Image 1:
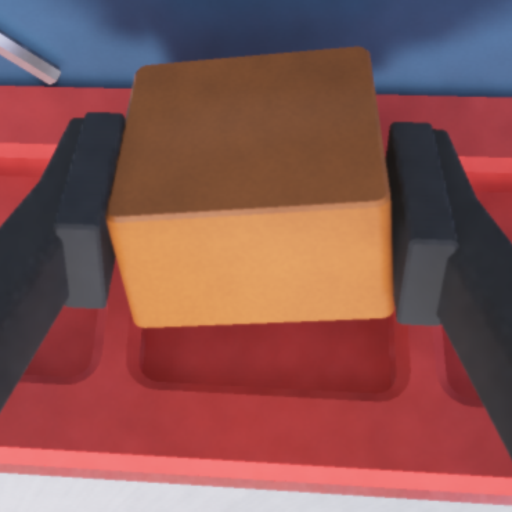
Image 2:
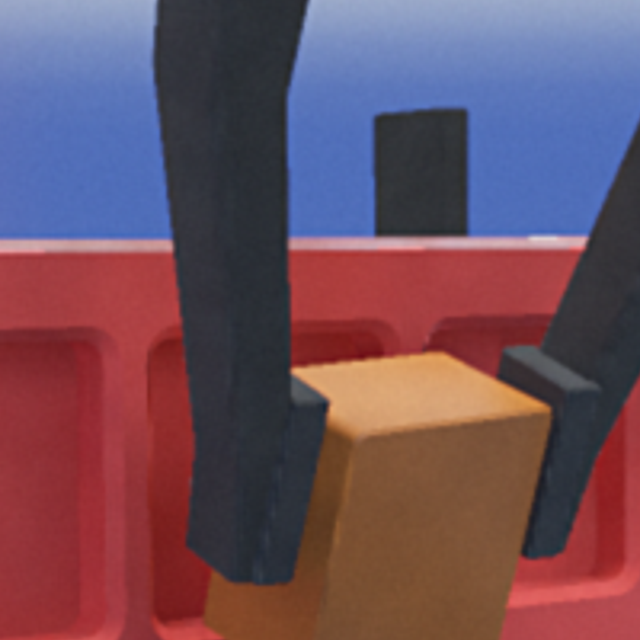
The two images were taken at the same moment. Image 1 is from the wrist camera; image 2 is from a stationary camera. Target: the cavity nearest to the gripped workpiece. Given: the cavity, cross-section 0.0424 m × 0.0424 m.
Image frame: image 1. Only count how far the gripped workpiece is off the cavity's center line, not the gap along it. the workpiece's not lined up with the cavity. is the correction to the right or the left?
to the right

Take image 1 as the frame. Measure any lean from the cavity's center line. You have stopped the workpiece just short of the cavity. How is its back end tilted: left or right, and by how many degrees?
Left, 7.6°

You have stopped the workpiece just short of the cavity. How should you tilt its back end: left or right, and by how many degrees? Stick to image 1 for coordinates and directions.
Right, 7.6°

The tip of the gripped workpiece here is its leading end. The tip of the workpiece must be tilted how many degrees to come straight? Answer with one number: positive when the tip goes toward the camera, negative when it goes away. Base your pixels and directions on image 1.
-18.9°

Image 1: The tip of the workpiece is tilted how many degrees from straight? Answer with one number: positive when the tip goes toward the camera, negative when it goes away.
+18.9°

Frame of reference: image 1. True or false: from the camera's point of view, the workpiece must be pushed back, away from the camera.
False

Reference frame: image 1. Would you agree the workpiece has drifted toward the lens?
No
